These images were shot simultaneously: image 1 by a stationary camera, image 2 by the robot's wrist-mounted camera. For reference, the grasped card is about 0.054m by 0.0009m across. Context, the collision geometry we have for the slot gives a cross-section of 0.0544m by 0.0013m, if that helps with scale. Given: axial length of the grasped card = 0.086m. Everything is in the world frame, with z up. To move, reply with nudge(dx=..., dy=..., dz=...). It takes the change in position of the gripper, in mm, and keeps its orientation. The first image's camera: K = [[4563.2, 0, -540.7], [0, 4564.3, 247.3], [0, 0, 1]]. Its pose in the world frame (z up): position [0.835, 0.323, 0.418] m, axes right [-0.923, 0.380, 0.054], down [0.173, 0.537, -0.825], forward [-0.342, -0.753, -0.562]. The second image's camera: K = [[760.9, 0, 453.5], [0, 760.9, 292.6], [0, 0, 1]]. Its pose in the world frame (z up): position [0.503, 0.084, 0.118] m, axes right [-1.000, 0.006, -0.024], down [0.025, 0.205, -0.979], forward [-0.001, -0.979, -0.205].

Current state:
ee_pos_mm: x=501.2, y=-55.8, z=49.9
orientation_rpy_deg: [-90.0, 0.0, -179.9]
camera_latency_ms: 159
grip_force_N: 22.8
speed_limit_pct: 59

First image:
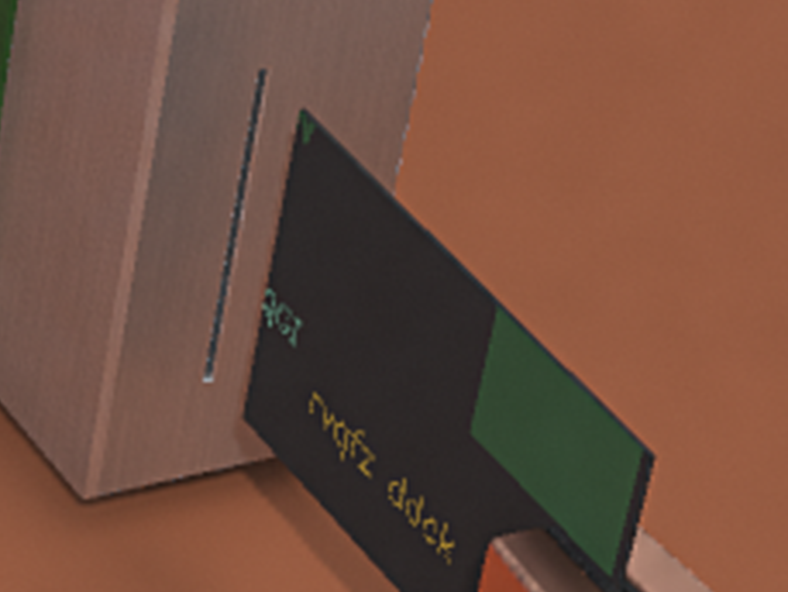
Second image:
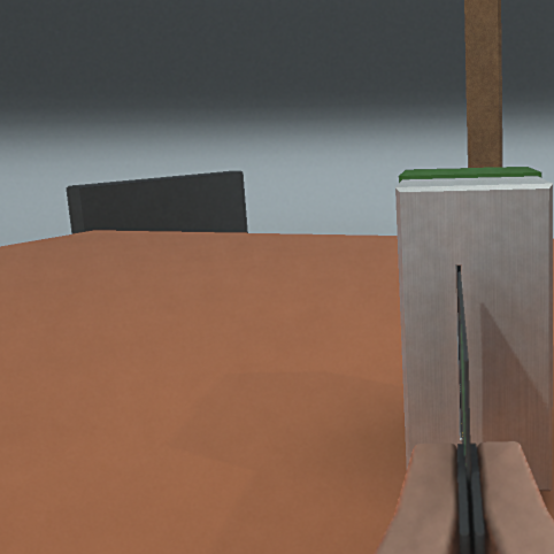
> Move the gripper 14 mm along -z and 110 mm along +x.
nudge(dx=110.0, dy=0.0, dz=-14.0)
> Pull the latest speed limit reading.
59%
